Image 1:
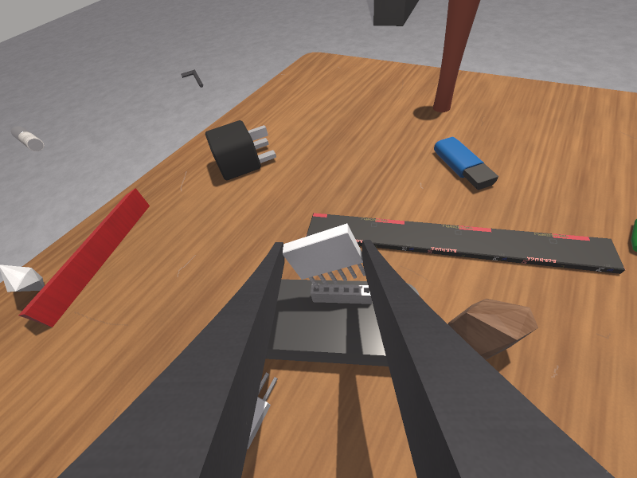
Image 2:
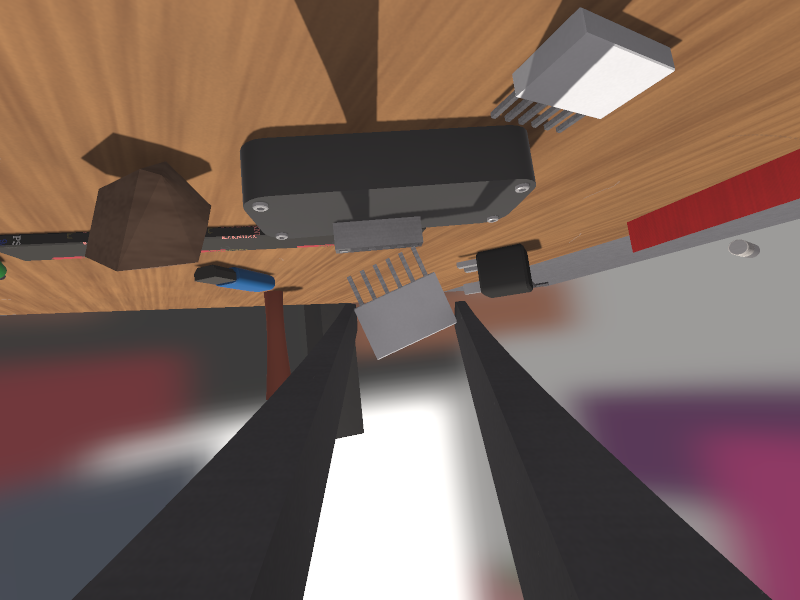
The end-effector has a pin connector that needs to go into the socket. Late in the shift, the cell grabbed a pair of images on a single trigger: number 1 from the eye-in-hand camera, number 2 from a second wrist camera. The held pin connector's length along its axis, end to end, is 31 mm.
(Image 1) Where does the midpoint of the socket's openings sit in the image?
(341, 289)

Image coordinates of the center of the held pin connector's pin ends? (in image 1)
(340, 281)

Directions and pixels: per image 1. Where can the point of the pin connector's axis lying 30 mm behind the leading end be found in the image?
(315, 240)

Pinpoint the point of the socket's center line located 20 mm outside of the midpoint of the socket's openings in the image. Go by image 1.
(338, 268)

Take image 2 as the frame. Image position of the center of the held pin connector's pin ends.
(380, 261)

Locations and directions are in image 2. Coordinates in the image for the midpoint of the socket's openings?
(379, 247)

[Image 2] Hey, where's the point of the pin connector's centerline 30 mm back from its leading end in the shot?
(415, 336)

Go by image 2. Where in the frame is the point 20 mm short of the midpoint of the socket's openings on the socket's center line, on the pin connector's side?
(385, 303)

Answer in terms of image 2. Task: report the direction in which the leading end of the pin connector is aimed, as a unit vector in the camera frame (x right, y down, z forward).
[-0.42, -0.91, -0.04]

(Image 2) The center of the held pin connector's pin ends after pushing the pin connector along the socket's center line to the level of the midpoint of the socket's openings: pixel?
(379, 249)

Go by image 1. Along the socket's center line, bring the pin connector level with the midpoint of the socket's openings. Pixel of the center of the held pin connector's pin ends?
(341, 285)

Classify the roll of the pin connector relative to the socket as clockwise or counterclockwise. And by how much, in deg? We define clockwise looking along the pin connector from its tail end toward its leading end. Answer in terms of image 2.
counterclockwise, 6°

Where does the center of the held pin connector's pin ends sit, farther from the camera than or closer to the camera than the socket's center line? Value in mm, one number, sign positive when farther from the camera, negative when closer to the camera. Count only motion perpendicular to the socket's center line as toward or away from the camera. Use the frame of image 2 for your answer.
2.3

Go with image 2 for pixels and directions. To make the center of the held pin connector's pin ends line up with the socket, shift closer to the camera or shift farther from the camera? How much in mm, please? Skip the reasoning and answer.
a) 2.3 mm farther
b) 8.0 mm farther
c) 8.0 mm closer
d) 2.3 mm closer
d

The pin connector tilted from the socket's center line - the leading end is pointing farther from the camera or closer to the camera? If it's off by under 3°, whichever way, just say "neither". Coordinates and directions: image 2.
closer

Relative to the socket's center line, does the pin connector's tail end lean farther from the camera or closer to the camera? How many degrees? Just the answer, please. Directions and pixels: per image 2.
farther, 9°

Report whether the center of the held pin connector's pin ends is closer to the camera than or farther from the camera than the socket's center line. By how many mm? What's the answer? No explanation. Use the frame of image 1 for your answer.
farther, 2.3 mm

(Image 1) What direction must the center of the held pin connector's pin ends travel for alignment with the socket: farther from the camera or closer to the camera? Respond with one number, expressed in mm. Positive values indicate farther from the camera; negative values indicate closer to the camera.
-2.3
